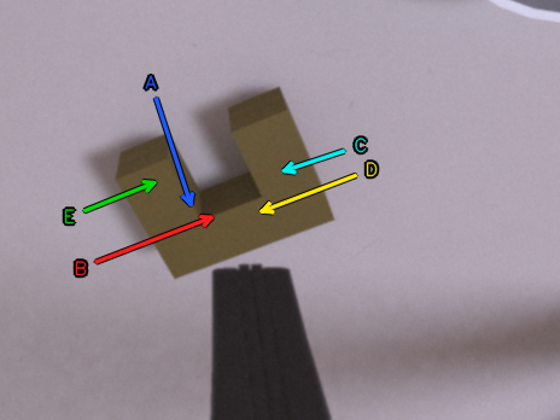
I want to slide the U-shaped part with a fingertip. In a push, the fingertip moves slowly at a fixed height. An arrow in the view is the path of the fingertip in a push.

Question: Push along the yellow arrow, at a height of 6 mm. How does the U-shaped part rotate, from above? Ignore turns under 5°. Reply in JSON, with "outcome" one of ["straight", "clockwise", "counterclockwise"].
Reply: {"outcome": "clockwise"}

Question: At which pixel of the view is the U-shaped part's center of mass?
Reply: (228, 191)

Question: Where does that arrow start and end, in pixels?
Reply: From (355, 175) to (262, 211)
